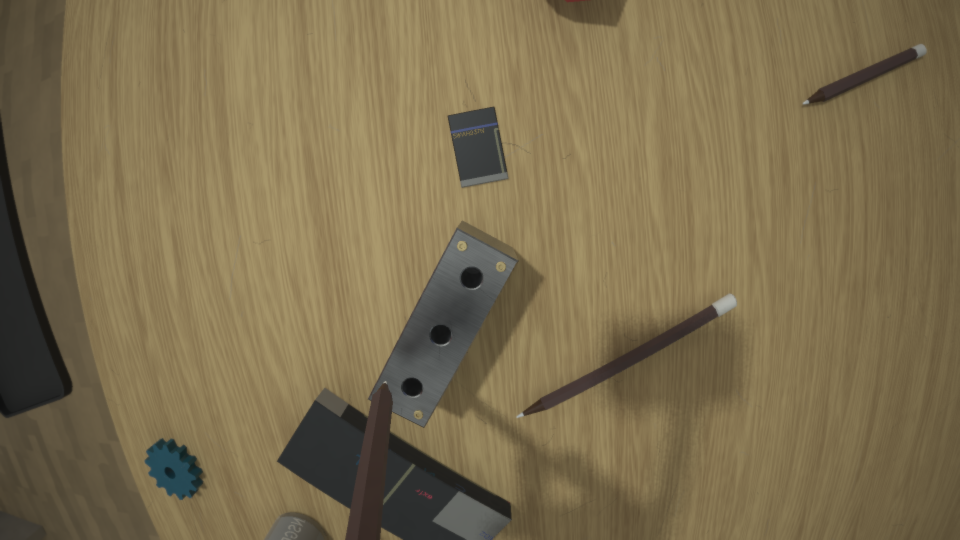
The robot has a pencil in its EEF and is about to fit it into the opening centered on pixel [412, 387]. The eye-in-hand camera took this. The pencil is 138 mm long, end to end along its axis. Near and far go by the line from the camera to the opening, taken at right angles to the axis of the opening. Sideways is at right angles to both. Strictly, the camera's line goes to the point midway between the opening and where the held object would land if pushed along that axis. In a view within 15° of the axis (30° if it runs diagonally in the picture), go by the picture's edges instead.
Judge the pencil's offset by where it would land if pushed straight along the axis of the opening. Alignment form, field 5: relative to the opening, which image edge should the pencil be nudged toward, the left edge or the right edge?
Right edge

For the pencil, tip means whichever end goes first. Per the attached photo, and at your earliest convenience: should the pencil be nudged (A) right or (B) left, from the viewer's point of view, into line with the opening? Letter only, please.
A

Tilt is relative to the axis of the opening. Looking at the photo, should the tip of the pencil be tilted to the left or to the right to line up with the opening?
To the right.

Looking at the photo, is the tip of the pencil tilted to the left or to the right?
To the left.

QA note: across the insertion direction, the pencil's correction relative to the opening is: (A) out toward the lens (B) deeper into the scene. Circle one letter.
B

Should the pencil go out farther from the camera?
Yes

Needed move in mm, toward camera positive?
-3.8 mm
